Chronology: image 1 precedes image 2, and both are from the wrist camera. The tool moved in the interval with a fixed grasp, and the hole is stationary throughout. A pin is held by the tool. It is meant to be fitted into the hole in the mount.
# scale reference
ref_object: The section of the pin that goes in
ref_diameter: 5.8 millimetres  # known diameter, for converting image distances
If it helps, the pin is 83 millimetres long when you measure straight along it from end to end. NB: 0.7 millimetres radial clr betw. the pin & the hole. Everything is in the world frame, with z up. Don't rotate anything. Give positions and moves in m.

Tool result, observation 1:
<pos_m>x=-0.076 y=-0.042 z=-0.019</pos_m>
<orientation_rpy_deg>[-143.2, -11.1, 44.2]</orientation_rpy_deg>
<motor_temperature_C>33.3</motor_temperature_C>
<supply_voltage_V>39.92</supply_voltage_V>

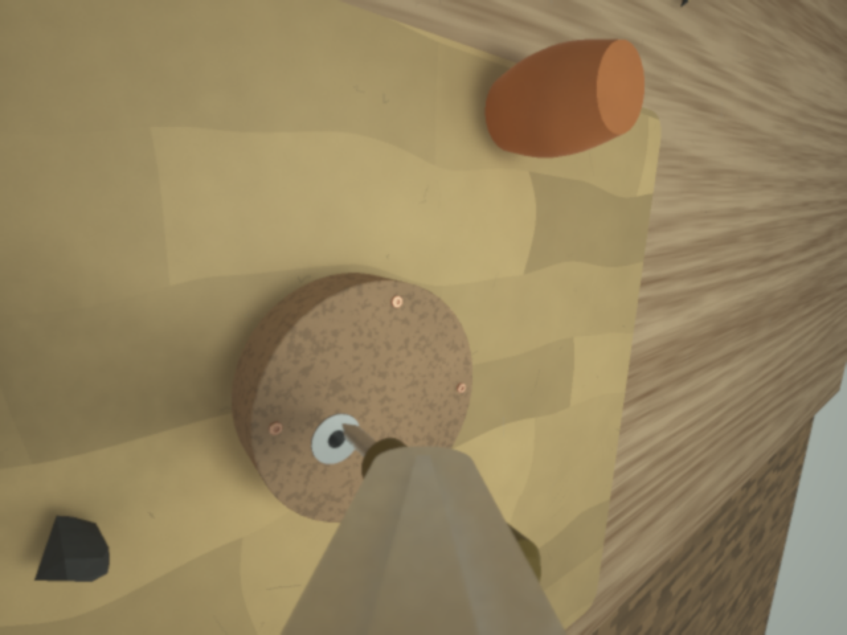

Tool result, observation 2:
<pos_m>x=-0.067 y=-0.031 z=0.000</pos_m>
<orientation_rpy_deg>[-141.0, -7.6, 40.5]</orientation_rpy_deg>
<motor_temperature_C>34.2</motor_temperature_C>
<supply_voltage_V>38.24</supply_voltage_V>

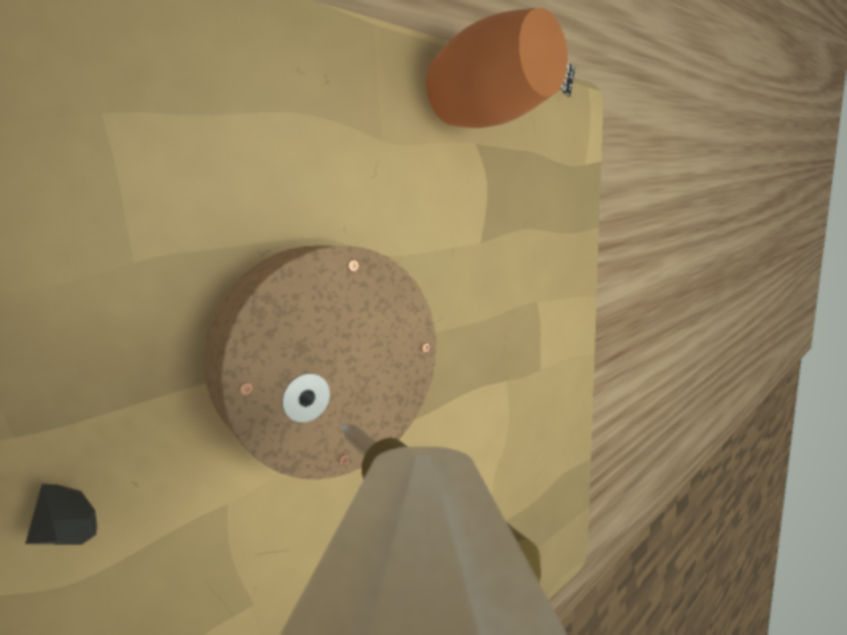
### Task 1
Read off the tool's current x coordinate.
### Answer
-0.067

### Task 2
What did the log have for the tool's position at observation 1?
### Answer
x=-0.076 y=-0.042 z=-0.019

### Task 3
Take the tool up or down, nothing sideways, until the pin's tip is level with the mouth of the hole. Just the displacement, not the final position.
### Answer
x=0.000 y=0.000 z=-0.030
